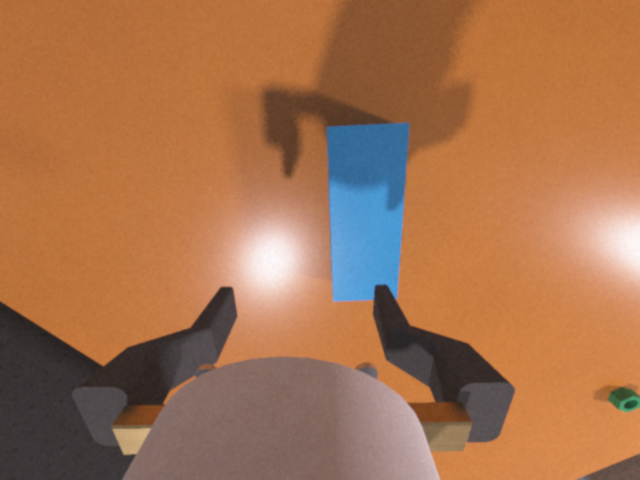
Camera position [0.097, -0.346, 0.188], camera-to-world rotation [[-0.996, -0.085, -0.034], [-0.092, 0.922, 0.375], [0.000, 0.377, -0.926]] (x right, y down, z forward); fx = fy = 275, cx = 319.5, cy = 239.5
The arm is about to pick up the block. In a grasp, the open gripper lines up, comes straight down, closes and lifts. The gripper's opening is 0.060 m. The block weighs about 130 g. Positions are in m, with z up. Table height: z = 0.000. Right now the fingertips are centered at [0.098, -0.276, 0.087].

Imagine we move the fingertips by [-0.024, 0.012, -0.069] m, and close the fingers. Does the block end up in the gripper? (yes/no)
no

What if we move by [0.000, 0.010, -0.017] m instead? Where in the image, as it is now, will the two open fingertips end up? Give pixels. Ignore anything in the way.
[245, 299] and [364, 298]

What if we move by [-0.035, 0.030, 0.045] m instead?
[306, 466] and [488, 464]
